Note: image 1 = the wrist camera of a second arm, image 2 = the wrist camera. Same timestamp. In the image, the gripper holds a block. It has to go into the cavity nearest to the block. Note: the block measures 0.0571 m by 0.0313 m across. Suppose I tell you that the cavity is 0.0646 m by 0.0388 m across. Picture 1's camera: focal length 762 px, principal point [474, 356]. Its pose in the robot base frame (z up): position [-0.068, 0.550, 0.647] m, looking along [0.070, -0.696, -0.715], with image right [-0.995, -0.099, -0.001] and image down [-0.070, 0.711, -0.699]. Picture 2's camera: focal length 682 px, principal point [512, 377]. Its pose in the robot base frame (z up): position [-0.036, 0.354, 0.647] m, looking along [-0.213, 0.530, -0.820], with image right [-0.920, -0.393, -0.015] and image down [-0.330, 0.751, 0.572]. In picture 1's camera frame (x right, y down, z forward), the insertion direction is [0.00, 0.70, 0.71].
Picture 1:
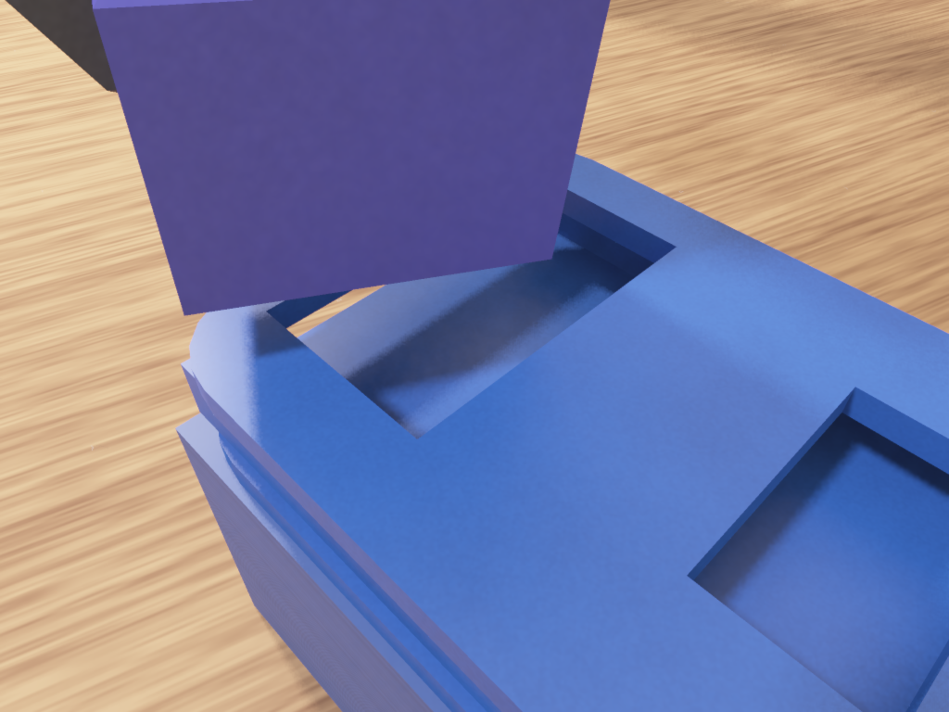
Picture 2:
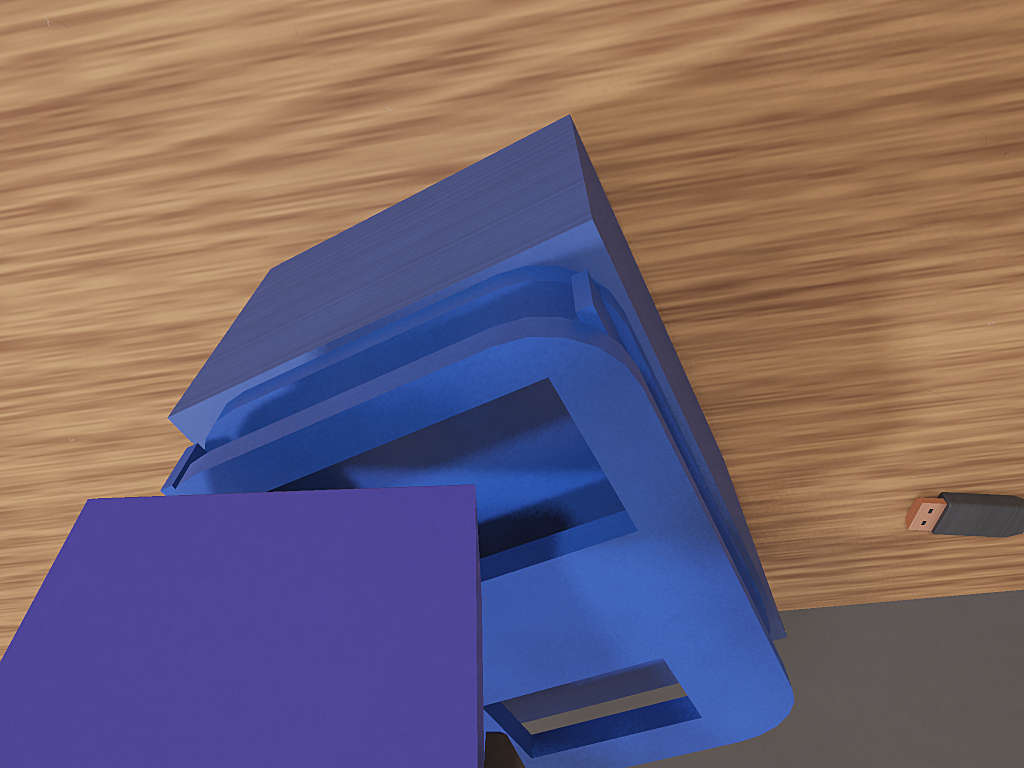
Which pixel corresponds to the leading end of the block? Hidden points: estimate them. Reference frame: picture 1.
[358, 223]
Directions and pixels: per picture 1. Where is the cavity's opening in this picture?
[480, 277]
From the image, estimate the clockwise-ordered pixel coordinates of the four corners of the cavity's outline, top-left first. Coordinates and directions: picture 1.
[265, 311], [524, 166], [676, 246], [417, 439]
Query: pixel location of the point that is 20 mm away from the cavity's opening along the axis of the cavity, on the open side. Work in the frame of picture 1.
[481, 180]
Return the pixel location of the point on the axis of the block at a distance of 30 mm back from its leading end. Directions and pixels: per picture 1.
[352, 52]
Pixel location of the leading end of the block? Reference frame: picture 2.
[305, 550]
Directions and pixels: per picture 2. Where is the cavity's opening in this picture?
[434, 519]
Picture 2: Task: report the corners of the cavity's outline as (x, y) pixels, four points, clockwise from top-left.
[227, 507], [548, 377], [638, 531], [350, 624]
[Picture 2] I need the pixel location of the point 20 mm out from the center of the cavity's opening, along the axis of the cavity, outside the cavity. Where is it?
[421, 612]
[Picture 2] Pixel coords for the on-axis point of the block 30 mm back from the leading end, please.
[263, 743]
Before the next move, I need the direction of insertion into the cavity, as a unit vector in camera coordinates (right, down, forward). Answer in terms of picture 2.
[0.01, -0.57, 0.82]
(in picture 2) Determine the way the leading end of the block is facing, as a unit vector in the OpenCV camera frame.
[-0.05, -0.65, 0.76]
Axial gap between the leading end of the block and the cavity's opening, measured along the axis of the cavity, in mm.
12.3 mm
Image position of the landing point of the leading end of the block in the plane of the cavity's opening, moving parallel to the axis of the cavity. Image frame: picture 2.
[323, 496]
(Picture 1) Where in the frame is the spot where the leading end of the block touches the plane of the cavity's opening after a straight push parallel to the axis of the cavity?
[365, 280]
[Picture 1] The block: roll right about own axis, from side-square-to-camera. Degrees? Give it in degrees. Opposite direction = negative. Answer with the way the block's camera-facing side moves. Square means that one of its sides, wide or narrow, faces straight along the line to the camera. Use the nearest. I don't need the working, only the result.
+11
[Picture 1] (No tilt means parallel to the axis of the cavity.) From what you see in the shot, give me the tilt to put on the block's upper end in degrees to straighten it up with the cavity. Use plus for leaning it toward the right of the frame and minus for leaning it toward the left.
-5°
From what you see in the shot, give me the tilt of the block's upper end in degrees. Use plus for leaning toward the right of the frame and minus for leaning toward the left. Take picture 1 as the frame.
5°
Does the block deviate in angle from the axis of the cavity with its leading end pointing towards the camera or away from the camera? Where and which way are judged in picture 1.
away
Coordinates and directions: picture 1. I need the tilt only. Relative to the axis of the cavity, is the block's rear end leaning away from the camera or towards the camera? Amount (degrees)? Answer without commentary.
towards, 5 degrees
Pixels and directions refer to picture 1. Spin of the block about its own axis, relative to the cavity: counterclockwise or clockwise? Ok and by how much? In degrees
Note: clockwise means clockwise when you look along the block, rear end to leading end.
clockwise, 27 degrees
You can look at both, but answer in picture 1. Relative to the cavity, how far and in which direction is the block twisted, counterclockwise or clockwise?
It's twisted 27° clockwise.
